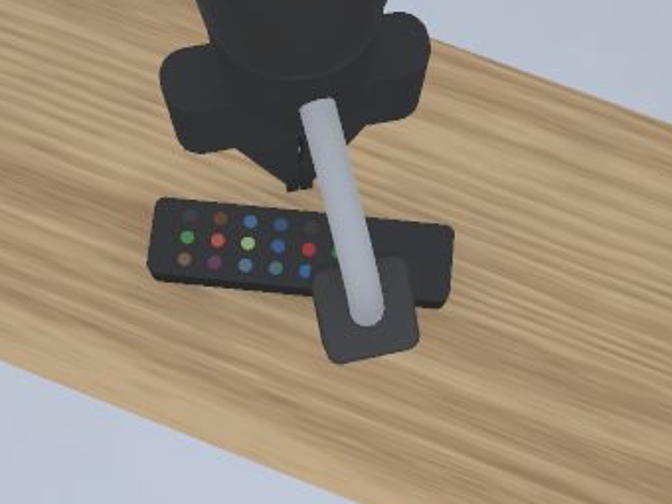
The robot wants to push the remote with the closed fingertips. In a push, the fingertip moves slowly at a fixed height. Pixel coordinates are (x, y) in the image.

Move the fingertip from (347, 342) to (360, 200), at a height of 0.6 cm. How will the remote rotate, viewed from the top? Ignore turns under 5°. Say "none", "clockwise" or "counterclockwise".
counterclockwise
